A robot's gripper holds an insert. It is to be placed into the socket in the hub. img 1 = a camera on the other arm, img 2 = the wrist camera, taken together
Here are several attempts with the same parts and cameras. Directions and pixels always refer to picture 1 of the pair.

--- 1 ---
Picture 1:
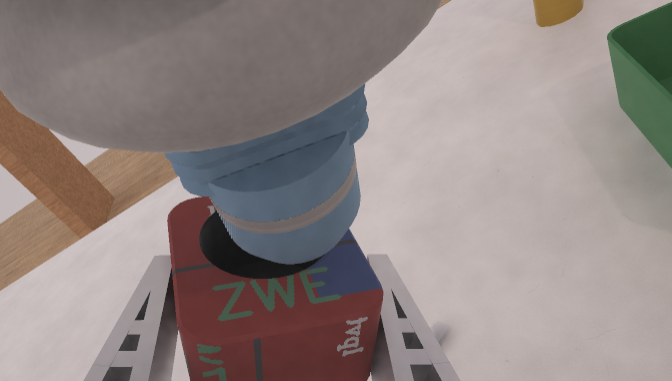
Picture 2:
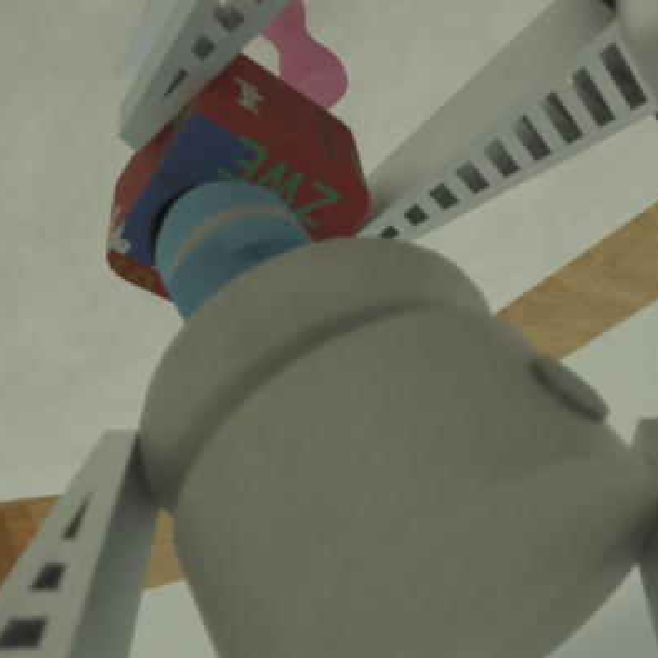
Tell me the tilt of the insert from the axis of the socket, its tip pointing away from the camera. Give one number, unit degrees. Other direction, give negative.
14
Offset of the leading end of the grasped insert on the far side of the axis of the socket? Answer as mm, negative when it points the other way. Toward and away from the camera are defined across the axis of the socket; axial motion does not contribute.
-5.4
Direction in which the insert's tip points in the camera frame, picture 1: [0.24, 0.58, 0.78]

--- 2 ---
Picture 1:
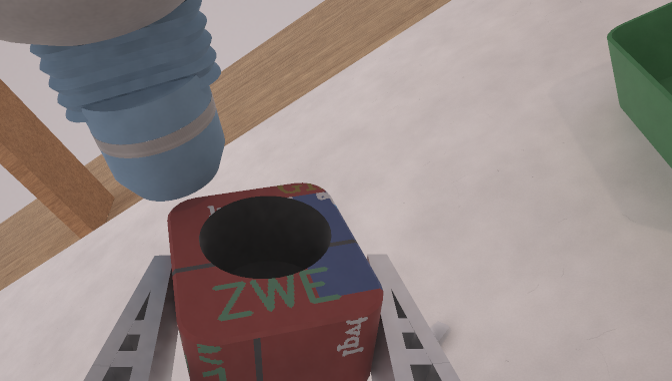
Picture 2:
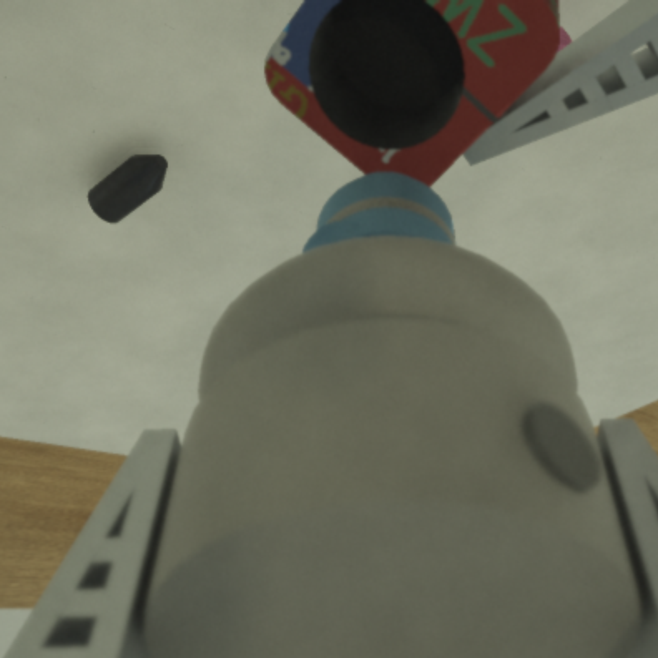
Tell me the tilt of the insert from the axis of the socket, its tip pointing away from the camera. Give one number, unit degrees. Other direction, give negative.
3
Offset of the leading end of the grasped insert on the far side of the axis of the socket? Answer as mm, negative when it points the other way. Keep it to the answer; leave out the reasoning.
18.5
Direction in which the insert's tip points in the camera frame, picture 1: [0.18, 0.70, 0.69]

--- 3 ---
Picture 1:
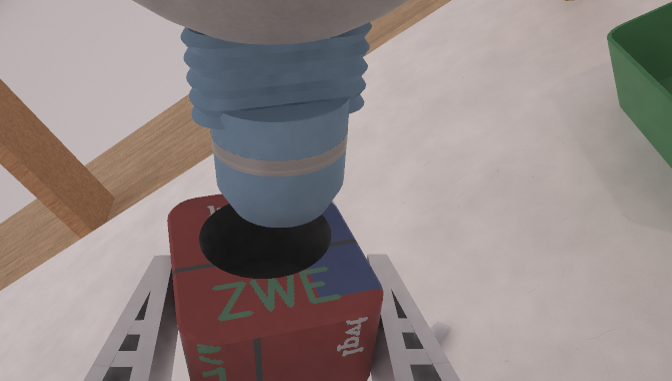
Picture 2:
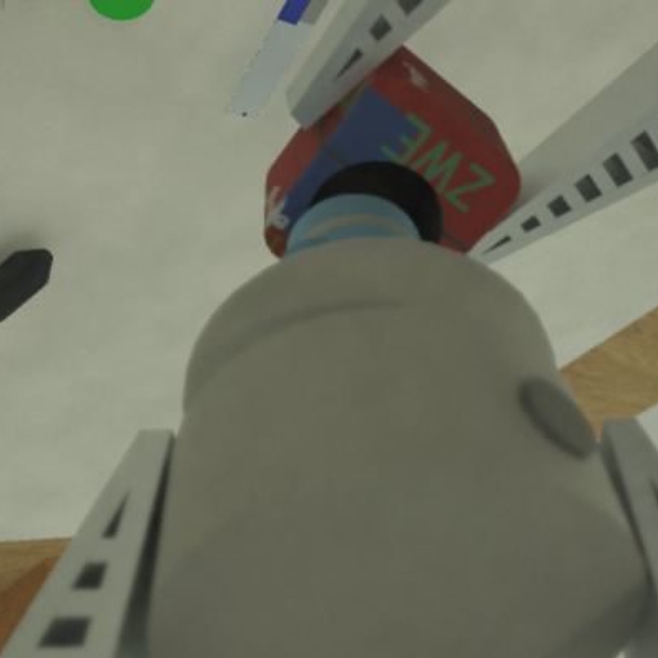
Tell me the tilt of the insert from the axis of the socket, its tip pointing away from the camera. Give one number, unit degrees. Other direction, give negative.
0
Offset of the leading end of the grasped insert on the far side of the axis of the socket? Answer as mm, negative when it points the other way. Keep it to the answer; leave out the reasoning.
3.8
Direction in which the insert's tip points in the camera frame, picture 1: [0.02, 0.77, 0.63]

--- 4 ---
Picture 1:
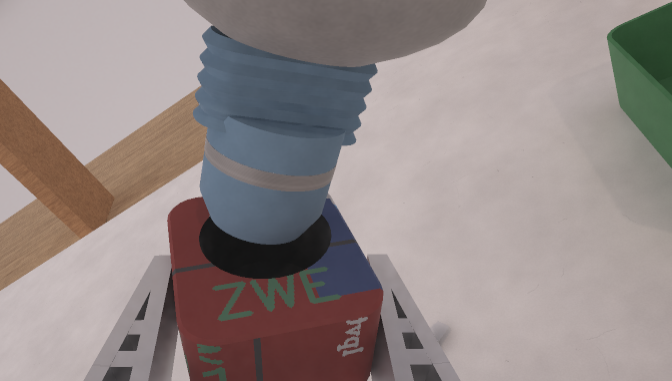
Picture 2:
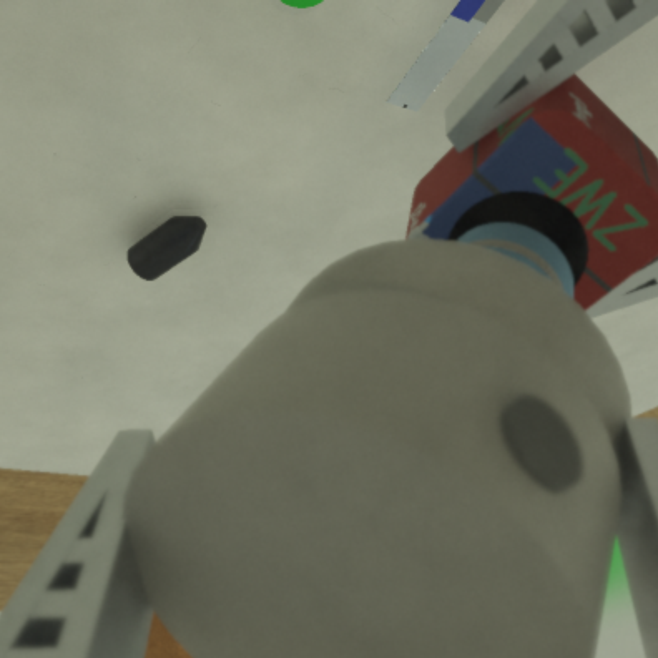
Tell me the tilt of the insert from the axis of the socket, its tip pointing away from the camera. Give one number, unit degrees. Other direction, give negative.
-6
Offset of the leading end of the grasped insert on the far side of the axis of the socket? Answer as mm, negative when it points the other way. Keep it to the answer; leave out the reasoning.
2.0
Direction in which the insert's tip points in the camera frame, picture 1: [-0.20, 0.83, 0.52]

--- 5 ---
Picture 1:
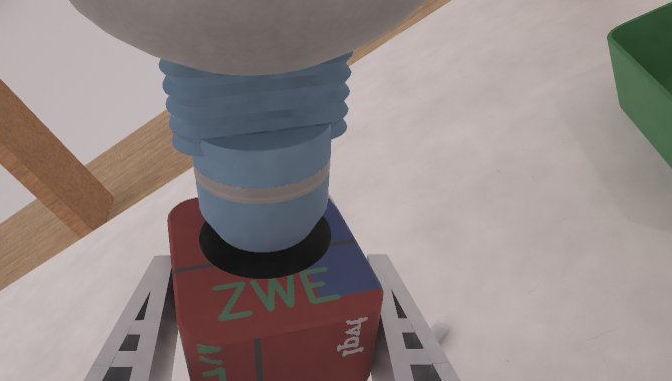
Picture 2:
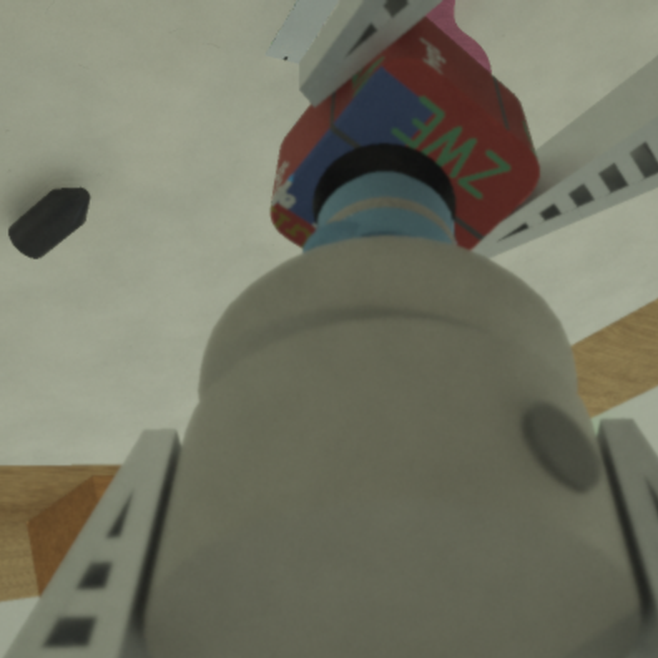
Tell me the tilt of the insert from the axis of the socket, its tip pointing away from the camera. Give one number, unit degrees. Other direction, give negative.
0
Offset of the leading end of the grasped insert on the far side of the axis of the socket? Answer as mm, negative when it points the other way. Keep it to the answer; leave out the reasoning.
0.0
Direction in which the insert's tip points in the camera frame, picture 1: [0.02, 0.77, 0.63]

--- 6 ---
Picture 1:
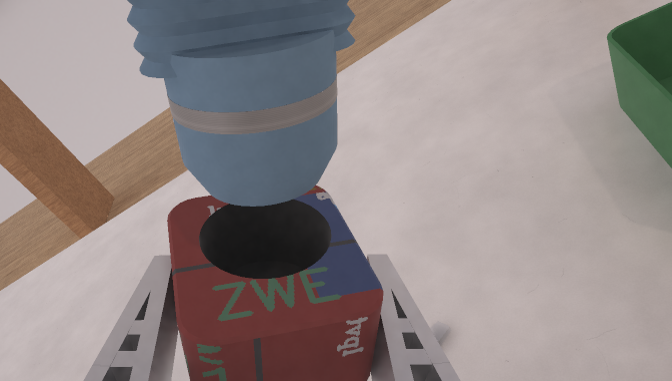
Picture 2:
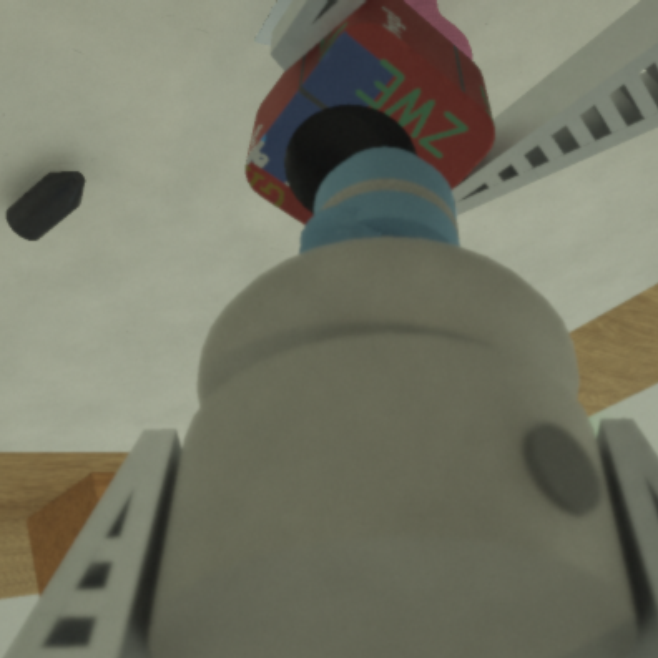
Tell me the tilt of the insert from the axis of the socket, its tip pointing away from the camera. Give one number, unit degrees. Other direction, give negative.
-3
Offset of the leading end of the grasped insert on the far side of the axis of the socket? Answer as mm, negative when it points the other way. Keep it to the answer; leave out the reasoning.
-9.2
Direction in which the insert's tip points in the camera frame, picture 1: [0.09, 0.80, 0.59]
